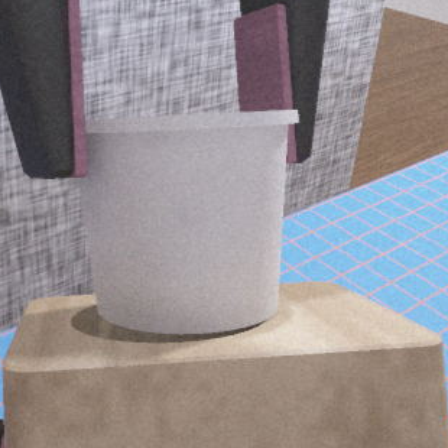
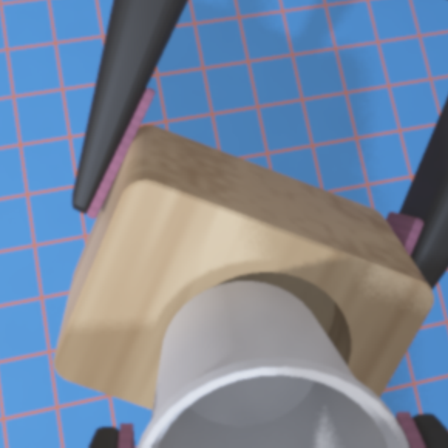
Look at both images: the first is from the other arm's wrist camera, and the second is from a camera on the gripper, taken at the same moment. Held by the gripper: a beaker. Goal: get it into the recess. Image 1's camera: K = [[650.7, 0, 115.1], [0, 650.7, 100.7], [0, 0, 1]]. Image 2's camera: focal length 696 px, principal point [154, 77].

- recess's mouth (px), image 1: [168, 315]
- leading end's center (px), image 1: [186, 304]
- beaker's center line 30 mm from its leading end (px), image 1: [177, 118]
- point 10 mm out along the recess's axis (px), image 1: [164, 250]
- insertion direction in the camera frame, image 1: [0.05, 0.99, -0.09]
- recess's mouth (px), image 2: [263, 349]
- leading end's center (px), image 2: [243, 355]
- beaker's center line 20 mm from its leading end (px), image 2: [261, 437]
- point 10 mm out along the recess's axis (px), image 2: [271, 389]
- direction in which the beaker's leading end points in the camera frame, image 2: [-0.01, -0.21, 0.98]
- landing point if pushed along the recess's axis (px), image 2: [242, 352]
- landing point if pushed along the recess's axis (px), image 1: [186, 311]

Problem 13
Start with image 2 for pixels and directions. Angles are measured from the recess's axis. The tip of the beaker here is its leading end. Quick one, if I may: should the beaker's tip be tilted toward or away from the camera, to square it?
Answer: Toward

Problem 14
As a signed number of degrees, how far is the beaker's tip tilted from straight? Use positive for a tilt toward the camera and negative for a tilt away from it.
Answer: -3°

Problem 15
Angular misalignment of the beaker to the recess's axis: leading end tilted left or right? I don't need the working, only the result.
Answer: left

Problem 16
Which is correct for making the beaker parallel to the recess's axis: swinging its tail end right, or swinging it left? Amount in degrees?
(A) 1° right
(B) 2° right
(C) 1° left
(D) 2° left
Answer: D

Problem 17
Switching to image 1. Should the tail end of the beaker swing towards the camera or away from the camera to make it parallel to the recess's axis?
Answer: away

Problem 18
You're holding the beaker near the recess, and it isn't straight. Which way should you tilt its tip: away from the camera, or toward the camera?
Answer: toward
